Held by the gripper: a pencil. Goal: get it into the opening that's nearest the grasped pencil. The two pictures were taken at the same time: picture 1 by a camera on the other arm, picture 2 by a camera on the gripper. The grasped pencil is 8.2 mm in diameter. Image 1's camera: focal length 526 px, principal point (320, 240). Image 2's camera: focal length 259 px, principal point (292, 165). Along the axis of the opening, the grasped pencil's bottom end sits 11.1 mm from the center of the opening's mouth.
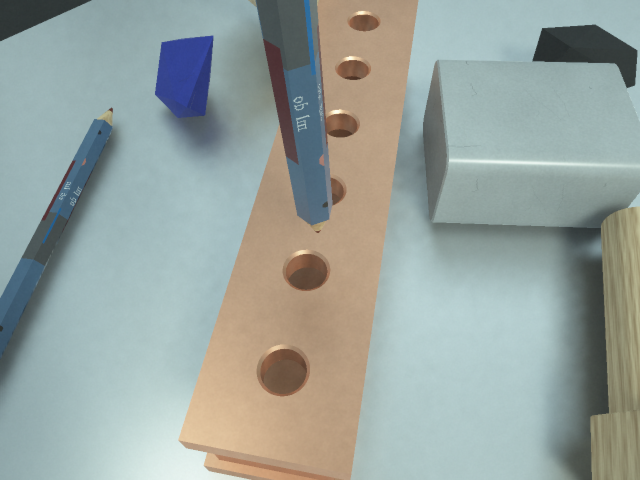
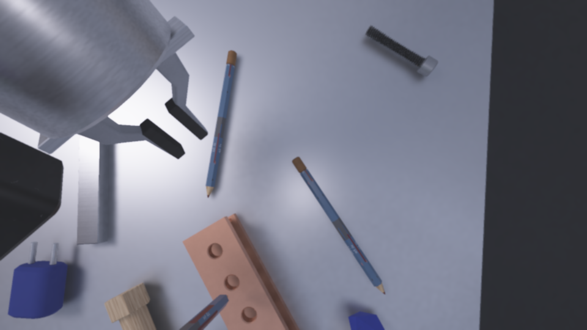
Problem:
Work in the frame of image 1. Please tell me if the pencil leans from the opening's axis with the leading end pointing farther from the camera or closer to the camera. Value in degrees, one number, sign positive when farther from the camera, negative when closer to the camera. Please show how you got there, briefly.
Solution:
Leading end at (317, 231)
50 mm back along its center line: (296, 72)
If it were straight, that would be at (312, 51)
The difference has a component of 18.6 px closer to the camera
At about 4.15 px/mm, that's 18.6 / 4.15 = 4.5 mm
Its tail end leans asin(4.5 / 50) = 5° that way, so its leading end points farther from the camera
So: 5

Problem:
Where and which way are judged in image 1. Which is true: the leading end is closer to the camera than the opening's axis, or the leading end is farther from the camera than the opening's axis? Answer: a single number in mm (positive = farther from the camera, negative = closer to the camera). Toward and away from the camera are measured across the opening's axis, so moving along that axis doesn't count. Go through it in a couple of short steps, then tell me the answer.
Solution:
Image 1: leading end at (317, 231), opening at (306, 269)
Image 2: leading end at (227, 295), opening at (231, 282)
Let g be the gap along the axis, d the offset away from image 1's camera, and s the offset to the right in image 1
s ≈ 3.2 mm
In image 1 it looks 8.8 mm out along the axis: 0.51 g + 0.86 d - 0.02 s = 8.8
In image 2 it looks 3.3 mm across the axis (right is positive): 0.99 d - 0.14 s = 3.3
Solving: g = 11.0 mm, d = 3.8 mm
So: 3.8

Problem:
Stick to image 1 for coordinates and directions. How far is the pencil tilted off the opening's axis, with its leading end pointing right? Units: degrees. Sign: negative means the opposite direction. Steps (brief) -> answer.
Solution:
Leading end at (317, 231)
50 mm back along its center line: (296, 72)
If it were straight, that would be at (312, 51)
The difference has a component of 17.2 px left
At about 6.44 px/mm, that's 17.2 / 6.44 = 2.7 mm
Its tail end leans asin(2.7 / 50) = 3° that way, so its leading end points right
So: 3
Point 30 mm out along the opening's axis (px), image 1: (301, 194)
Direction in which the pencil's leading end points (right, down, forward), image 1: [0.06, 0.47, 0.88]
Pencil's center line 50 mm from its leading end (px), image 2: (197, 324)
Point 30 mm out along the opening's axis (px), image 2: (218, 299)
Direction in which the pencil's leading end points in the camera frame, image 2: [0.06, 0.20, 0.98]
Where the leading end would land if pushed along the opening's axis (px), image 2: (231, 289)
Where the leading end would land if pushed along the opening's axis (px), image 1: (318, 256)

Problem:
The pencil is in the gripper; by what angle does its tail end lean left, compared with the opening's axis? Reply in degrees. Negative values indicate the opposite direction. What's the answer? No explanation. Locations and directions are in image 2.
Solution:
1
